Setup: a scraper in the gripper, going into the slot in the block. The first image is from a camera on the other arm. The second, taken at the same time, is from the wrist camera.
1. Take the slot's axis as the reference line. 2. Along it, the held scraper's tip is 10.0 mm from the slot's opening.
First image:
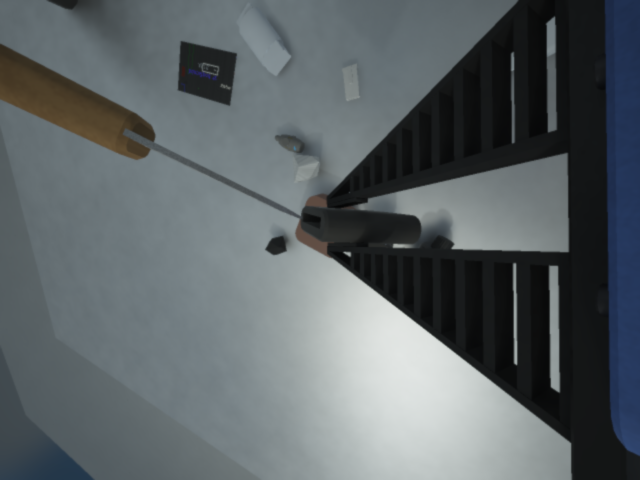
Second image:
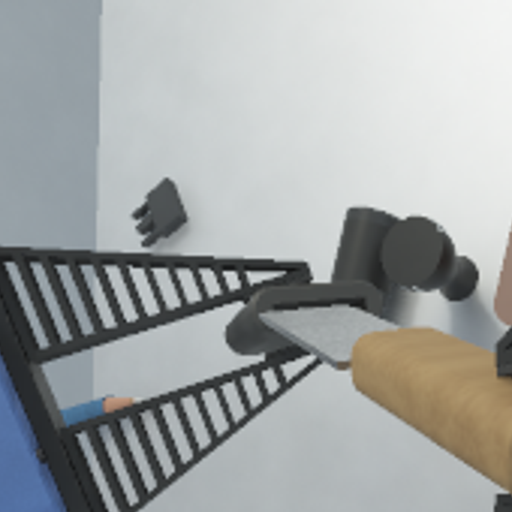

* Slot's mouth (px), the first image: (310, 219)
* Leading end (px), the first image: (294, 215)
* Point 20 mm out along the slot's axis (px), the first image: (268, 217)
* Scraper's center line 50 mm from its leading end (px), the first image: (174, 157)
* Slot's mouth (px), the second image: (321, 308)
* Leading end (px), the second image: (302, 310)
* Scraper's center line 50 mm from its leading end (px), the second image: (374, 348)
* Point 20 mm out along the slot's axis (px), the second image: (342, 293)
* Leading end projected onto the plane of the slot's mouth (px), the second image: (293, 317)
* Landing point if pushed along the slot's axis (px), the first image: (316, 217)
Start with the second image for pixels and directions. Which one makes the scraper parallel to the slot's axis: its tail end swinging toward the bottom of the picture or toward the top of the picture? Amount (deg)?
Up, 21°
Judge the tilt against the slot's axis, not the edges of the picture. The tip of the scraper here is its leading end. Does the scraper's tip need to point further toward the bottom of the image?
Yes
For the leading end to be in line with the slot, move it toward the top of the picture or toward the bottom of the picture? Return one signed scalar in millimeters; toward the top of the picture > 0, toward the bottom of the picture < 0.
4
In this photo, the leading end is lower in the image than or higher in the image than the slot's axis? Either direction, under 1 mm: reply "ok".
Lower
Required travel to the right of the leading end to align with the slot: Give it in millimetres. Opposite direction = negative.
9
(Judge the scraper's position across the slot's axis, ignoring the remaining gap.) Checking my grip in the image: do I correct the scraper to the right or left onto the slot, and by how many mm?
Right, 9 mm
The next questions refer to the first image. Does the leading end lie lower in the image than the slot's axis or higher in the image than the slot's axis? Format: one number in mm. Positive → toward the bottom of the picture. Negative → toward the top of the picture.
-1
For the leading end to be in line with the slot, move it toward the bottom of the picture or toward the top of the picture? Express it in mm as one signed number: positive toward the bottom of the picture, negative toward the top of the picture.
1
